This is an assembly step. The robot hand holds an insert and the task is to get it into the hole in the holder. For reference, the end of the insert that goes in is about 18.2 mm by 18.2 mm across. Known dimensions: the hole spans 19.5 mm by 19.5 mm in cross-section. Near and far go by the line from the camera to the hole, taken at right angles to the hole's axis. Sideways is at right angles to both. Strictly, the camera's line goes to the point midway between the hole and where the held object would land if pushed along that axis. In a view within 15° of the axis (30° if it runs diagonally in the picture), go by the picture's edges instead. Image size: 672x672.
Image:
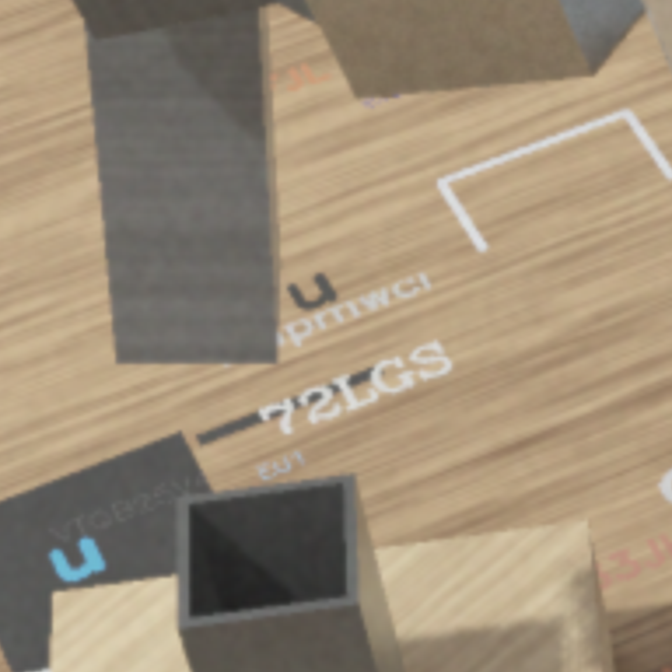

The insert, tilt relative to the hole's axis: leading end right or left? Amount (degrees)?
9° left
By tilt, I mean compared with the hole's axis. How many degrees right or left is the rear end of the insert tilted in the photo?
9° right.
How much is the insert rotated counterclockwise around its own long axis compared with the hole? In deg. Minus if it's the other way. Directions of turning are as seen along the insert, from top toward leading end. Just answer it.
-2
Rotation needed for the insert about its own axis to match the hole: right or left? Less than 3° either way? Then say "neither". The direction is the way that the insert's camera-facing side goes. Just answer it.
neither
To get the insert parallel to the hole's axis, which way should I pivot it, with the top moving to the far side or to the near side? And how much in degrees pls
1° to the near side
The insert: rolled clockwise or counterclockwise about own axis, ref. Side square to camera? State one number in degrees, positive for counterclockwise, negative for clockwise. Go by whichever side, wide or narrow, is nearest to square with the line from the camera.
-5
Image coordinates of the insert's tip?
(199, 312)
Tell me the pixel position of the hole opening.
(267, 549)
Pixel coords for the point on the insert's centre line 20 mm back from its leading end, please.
(190, 179)
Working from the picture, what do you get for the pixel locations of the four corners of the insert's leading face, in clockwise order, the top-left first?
(123, 262), (281, 261), (278, 363), (115, 364)
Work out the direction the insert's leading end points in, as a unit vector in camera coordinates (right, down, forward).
[-0.11, 0.72, 0.68]
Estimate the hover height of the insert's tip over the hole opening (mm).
41.2
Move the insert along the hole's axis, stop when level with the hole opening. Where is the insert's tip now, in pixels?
(267, 546)
